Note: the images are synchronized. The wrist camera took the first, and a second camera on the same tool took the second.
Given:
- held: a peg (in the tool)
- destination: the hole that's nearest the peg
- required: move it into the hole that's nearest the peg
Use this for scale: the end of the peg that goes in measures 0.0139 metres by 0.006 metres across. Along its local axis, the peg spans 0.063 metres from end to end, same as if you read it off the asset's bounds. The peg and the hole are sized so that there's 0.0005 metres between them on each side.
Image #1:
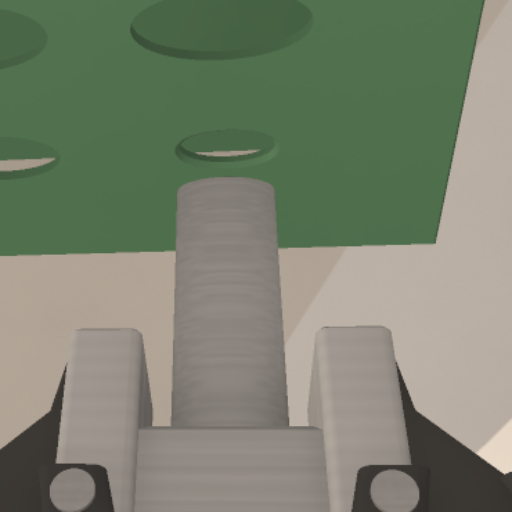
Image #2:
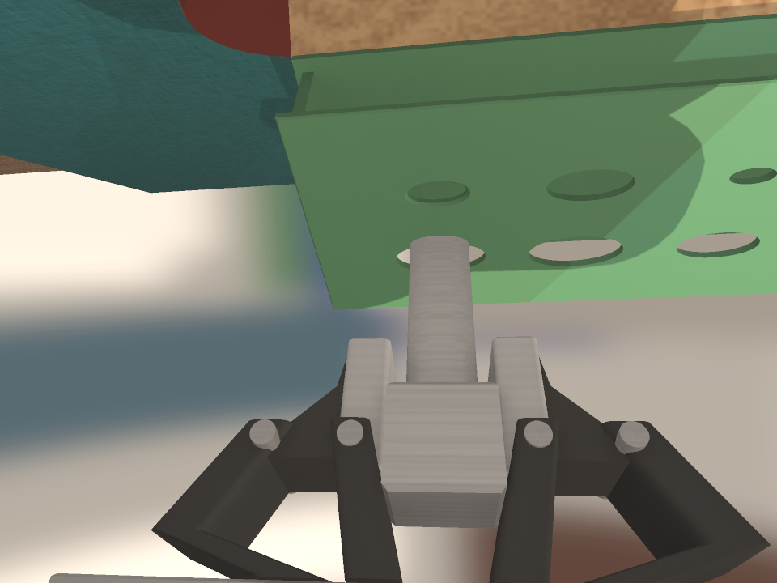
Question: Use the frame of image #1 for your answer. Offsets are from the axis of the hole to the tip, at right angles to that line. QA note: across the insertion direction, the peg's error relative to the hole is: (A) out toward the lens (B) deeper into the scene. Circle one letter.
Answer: A
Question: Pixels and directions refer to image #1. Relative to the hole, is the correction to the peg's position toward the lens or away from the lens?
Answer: Away from the lens
